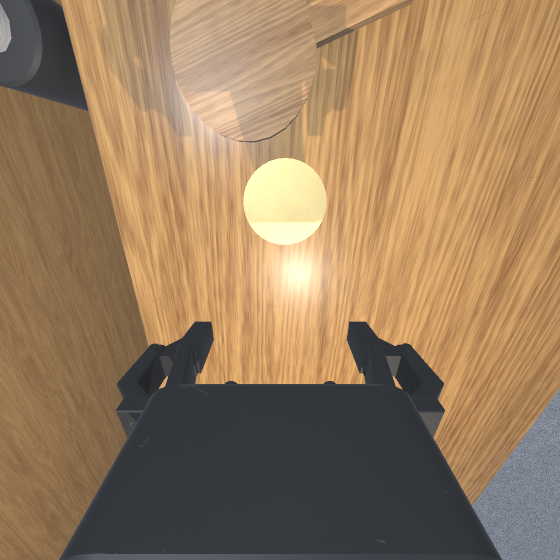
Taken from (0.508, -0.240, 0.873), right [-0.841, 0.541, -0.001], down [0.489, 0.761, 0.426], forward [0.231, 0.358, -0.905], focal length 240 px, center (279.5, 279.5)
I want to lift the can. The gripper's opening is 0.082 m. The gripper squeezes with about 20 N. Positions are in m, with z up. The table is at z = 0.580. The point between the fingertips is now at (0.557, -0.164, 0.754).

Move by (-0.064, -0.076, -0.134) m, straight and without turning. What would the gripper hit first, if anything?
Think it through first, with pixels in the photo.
Path of the gripper's tip: (280, 330) to (293, 157)
Height above the table: 0.174 m to 0.040 m
After 0.118 m, the body of the gripper hits the can at (326, 196).
Answer: The can

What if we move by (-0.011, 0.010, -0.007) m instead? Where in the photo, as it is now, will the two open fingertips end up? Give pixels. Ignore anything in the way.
(239, 327) and (367, 327)

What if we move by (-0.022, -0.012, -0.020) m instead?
(235, 284) and (362, 284)

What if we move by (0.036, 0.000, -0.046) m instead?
(192, 315) and (293, 315)

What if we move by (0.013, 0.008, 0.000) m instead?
(204, 348) and (334, 348)
